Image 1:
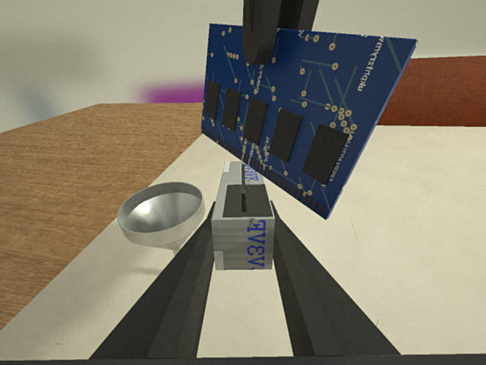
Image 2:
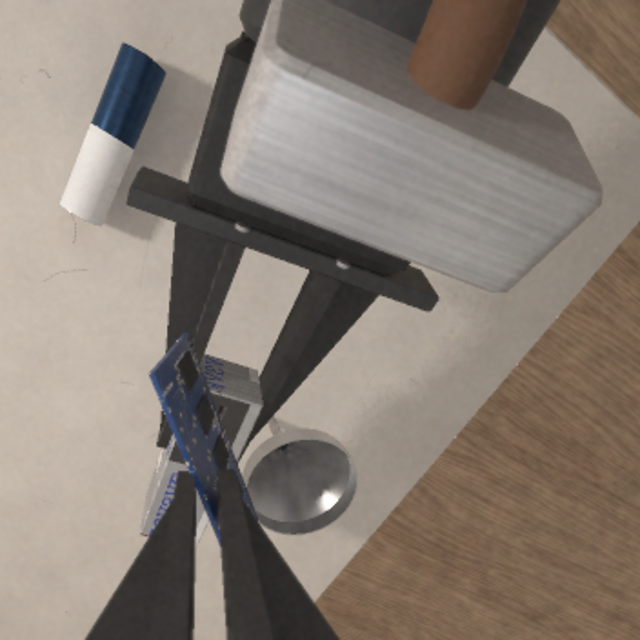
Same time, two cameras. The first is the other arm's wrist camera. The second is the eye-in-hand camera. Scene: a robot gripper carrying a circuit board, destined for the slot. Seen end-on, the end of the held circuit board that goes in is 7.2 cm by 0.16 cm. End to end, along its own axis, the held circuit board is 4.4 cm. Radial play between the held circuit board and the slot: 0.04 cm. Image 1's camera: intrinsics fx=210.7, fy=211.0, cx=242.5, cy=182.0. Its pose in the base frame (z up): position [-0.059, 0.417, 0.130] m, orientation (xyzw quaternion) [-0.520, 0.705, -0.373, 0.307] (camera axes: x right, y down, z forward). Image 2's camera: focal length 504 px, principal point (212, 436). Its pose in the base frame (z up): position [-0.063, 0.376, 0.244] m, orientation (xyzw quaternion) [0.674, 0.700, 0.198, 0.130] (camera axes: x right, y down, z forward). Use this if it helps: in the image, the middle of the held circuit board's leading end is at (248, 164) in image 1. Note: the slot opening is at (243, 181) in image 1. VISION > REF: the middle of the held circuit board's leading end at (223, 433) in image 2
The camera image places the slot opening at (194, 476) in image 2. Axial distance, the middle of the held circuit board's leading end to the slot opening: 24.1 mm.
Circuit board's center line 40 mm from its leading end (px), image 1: (274, 45)
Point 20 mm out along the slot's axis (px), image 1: (242, 149)
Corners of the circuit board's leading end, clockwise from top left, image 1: (202, 133), (204, 133), (324, 215), (321, 217)
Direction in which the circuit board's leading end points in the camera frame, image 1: [-0.18, 0.84, 0.51]
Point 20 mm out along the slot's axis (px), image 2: (193, 509)
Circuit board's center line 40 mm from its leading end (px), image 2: (206, 492)
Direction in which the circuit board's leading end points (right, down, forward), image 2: [0.14, -0.40, 0.90]
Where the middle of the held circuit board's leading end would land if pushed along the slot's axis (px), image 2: (222, 396)
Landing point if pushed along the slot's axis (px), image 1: (248, 217)
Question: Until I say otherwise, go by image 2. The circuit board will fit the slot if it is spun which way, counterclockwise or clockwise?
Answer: clockwise
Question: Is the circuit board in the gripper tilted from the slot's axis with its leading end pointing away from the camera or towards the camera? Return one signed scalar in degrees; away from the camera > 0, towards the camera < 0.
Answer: 11
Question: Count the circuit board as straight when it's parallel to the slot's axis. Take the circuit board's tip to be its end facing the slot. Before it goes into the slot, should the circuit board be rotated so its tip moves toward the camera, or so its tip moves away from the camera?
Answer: It should be rotated so its tip moves toward the camera.
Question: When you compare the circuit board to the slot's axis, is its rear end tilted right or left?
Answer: Left
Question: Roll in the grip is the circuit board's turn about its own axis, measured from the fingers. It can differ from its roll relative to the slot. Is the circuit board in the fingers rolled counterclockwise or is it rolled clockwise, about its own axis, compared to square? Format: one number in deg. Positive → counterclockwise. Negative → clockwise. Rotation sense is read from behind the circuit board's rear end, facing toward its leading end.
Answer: 19
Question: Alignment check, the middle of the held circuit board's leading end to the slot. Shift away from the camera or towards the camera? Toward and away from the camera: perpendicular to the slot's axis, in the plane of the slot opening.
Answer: Away
